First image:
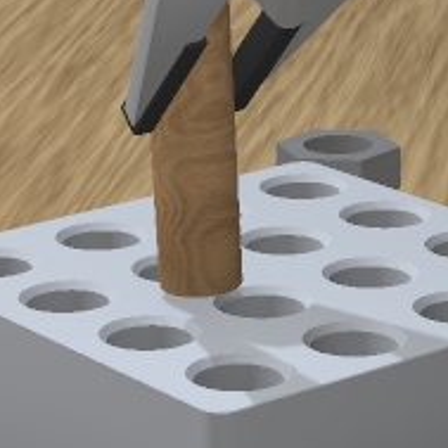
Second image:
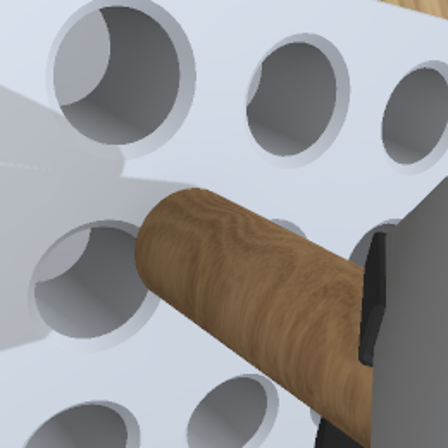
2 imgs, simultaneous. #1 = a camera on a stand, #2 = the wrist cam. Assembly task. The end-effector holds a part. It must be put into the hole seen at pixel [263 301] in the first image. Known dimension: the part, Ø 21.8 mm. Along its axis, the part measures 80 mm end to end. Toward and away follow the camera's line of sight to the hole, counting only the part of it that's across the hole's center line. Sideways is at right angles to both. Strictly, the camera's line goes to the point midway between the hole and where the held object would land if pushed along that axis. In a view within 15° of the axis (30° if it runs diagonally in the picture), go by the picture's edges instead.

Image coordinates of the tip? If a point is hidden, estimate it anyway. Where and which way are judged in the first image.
(201, 282)
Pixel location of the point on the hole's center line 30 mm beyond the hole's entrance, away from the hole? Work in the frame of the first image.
(262, 189)
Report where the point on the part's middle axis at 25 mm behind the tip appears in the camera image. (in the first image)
(195, 191)
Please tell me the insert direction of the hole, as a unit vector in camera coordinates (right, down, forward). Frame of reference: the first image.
[0.03, 0.91, 0.42]
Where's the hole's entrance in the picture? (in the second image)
(100, 288)
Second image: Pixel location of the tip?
(188, 245)
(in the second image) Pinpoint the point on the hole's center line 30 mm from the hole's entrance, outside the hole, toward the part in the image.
(187, 366)
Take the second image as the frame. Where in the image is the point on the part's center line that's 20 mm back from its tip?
(251, 283)
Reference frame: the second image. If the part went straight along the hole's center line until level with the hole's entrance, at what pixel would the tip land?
(179, 238)
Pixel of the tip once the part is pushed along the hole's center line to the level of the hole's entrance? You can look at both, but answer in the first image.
(201, 295)
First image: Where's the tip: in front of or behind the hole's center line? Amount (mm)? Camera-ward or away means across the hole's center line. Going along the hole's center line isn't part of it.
6 mm behind
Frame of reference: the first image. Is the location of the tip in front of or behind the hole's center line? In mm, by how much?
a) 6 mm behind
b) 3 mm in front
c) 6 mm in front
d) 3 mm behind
a
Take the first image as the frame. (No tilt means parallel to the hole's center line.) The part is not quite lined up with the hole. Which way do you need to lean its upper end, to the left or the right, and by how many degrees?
To the right, 2°
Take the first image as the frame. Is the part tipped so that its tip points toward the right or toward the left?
Its tip points toward the right.
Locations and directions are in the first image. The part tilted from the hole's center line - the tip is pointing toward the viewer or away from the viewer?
Away
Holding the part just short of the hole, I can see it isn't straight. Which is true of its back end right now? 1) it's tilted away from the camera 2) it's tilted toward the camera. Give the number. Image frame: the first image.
2
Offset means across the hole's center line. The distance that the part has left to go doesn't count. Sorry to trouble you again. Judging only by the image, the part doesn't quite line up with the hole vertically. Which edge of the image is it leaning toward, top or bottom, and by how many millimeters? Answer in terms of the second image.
Top, 16 mm
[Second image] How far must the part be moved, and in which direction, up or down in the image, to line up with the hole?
16 mm down
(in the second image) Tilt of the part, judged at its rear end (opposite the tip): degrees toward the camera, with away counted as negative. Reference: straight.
2°
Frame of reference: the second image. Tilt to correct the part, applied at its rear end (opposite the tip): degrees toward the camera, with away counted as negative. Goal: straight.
-2°
